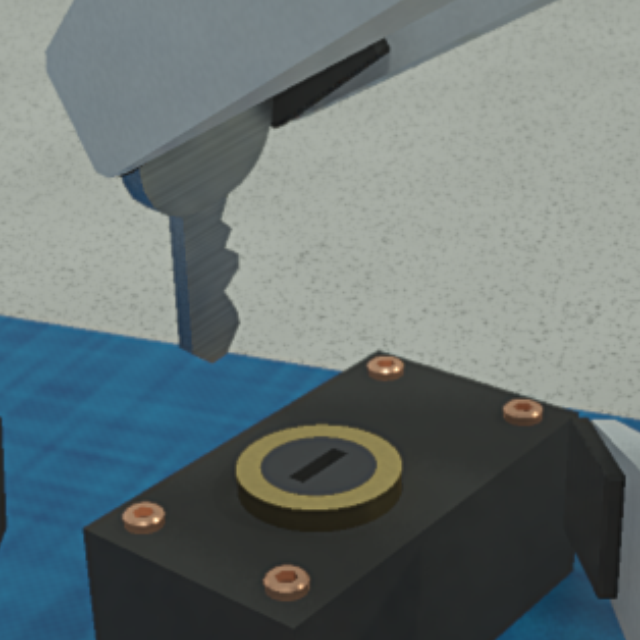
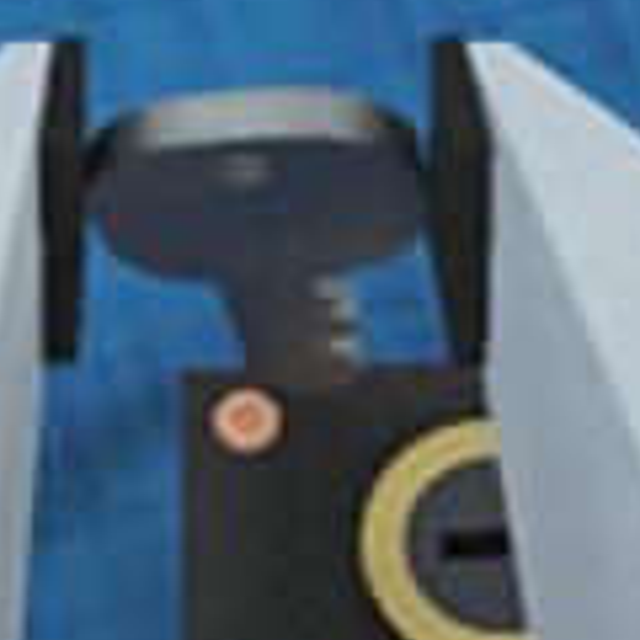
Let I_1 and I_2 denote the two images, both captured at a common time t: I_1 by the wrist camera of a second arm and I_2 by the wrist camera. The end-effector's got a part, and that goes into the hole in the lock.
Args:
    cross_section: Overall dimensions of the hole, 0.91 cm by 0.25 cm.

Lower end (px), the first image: (212, 355)
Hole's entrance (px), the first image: (318, 465)
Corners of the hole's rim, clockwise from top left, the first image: (288, 477), (333, 448), (348, 453), (303, 483)
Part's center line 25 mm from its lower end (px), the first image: (200, 166)
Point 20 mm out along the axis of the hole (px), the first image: (312, 323)
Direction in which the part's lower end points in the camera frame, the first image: [0.06, 0.85, 0.52]
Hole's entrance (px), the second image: (498, 543)
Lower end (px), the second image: (317, 377)
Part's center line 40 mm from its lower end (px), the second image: (239, 133)
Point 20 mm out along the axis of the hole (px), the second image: (503, 425)
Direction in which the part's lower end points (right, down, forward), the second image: [0.18, 0.55, 0.82]
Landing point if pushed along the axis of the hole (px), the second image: (325, 496)
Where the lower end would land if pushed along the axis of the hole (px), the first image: (223, 499)
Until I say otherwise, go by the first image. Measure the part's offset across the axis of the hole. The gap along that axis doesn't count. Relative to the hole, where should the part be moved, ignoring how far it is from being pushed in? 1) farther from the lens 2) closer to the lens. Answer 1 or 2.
1
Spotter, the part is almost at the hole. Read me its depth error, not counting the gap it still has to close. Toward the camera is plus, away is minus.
+6.9 mm
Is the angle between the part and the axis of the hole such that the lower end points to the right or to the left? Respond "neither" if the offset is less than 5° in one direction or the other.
neither
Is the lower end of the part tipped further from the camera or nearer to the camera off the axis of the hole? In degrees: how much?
Further, 7.7°
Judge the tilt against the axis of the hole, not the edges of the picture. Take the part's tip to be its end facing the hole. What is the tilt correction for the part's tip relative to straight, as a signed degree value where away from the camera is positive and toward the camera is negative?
-7.7°
